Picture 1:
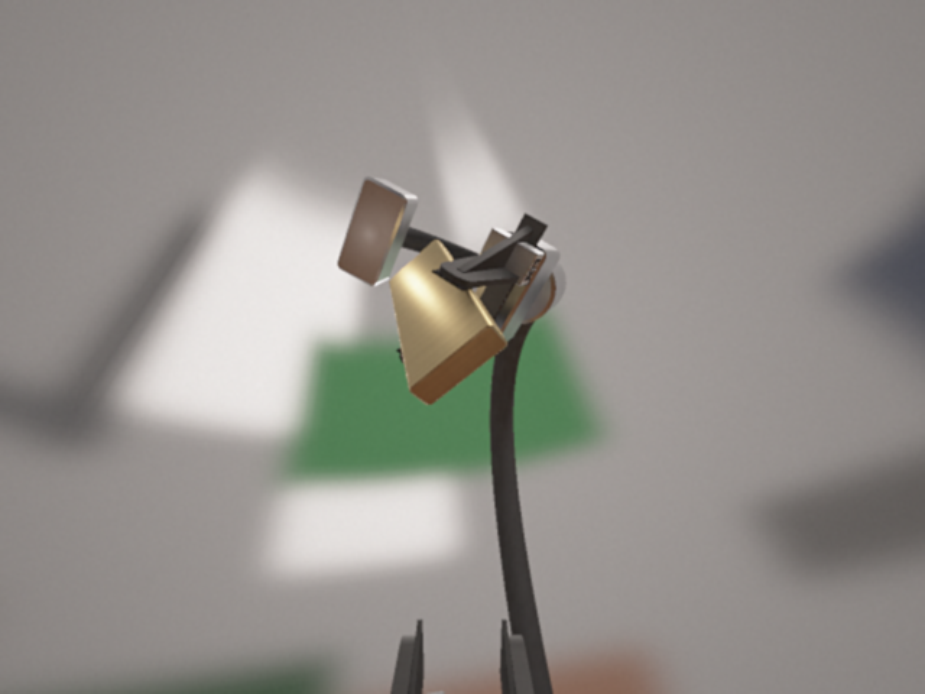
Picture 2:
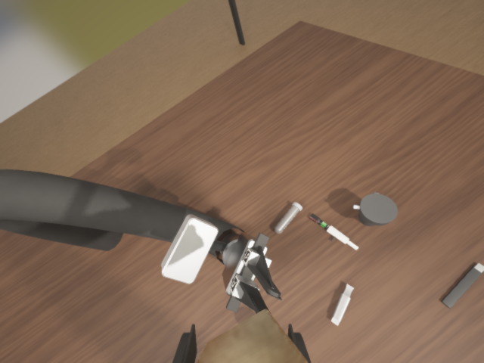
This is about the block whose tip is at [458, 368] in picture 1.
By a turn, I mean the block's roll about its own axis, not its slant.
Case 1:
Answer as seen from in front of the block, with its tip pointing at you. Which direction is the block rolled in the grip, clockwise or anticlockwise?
clockwise

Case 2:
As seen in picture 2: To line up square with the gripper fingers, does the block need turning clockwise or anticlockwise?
clockwise

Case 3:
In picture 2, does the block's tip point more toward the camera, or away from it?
away
